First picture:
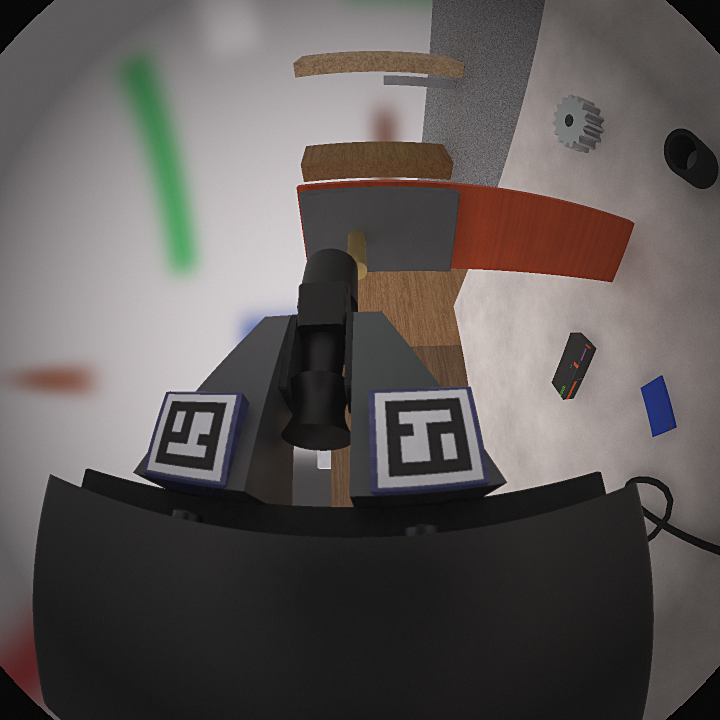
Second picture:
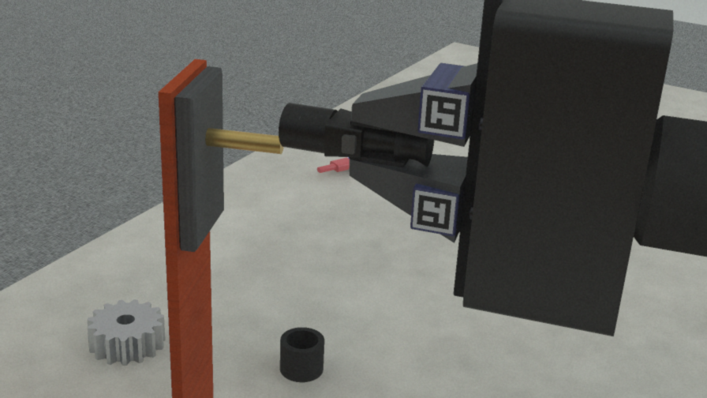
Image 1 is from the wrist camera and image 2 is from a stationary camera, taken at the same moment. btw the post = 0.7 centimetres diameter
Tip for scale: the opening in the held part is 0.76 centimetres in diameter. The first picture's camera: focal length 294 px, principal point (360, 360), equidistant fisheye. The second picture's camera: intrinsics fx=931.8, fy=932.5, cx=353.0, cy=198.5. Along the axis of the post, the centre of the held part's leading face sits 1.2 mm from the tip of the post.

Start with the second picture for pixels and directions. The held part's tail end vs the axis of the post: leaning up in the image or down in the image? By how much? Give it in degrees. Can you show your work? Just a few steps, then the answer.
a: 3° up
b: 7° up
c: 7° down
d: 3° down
Leading end at (286, 124)
50 mm back along its center line: (412, 144)
If it were straight, that would be at (415, 138)
The difference has a component of 5.9 px down in the image
At about 2.68 px/mm, that's 5.9 / 2.68 = 2.2 mm
Its tail end leans asin(2.2 / 50) = 3° that way, so its leading end points up in the image
Final answer: d

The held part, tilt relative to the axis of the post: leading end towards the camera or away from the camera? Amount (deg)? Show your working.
If it were straight, the held part would be seen about 78° from end-on
It's seen about 71° from end-on
Its tail end leans 78 - 71 = 7° towards the camera, so its leading end points away from the camera
Final answer: Away, 7°

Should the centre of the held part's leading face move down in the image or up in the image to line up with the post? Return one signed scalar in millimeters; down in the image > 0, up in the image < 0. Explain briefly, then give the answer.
Leading end at (286, 124), post at (282, 145)
Gap along the axis ≈ 1.2 mm
Pushed straight on, it lands at (283, 124)
Its miss has a component of 20.8 px up in the image
Scale that way ≈ 2.6 px/mm
Offset = 20.8 / 2.6 = 8.0 mm
Final answer: 8.0

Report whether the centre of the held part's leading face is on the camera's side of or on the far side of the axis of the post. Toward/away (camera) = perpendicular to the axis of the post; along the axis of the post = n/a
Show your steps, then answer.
The second picture: leading end at (286, 124), post at (282, 145)
The first picture: leading end at (331, 270), post at (356, 271)
Let g be the gap along the axis, d the offset away from the second picture's camera, and s the offset downward in the second picture
s ≈ -8.0 mm
In the second picture it looks 0.7 mm out along the axis: 0.98 g + 0.21 d = 0.7
In the first picture it looks -0.4 mm out along the axis: 0.47 g - 0.83 d + 0.3 s = -0.4
Solving: g = 1.1 mm, d = -1.8 mm
Final answer: Camera's side
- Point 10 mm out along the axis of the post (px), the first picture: (356, 286)
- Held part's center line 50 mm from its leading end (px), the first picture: (319, 409)
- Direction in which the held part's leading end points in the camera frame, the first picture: [-0.01, -0.80, 0.60]
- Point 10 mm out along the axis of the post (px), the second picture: (307, 148)
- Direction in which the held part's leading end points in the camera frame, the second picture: [-0.95, -0.17, 0.25]
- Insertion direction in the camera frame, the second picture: [-0.98, -0.12, 0.13]
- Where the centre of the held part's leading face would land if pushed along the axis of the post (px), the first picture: (331, 268)

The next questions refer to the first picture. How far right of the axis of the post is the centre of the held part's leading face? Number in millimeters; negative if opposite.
-8.2

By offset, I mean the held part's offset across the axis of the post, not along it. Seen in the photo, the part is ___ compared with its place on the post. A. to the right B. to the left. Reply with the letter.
B
